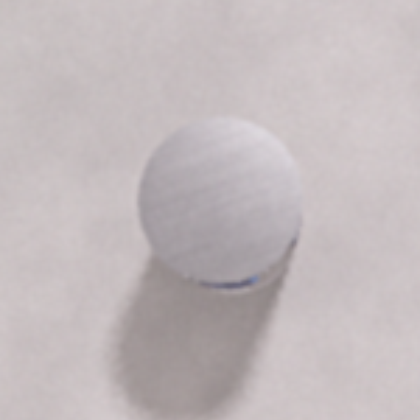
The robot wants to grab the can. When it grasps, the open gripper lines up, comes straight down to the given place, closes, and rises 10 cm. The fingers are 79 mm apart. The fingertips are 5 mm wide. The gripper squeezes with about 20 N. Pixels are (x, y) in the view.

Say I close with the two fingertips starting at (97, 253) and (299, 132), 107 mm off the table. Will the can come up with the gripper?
Yes
